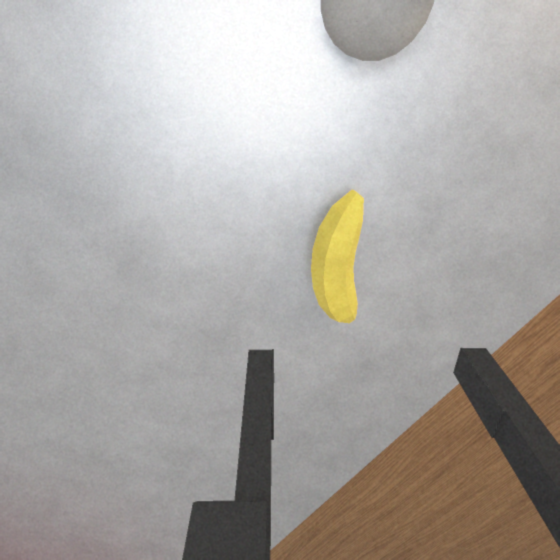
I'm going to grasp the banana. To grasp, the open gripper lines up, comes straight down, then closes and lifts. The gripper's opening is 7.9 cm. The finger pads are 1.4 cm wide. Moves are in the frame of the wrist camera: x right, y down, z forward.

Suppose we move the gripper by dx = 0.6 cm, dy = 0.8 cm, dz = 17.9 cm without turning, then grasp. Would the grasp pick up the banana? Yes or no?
No

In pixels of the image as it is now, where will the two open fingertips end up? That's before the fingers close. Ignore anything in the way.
[283, 327] and [370, 327]

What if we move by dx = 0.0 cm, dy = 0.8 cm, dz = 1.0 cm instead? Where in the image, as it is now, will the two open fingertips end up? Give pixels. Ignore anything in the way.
[274, 373] and [446, 372]

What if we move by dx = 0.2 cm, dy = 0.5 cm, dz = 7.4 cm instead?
[279, 344] and [405, 343]

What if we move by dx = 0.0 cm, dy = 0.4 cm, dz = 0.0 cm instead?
[274, 371] and [456, 370]

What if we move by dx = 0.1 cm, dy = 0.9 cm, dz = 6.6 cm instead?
[277, 353] and [407, 352]

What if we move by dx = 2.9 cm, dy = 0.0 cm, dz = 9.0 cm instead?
[320, 332] and [437, 331]

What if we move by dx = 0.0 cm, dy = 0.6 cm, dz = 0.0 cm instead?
[274, 375] and [456, 373]

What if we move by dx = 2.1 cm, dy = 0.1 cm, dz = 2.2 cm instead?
[316, 352] and [477, 351]
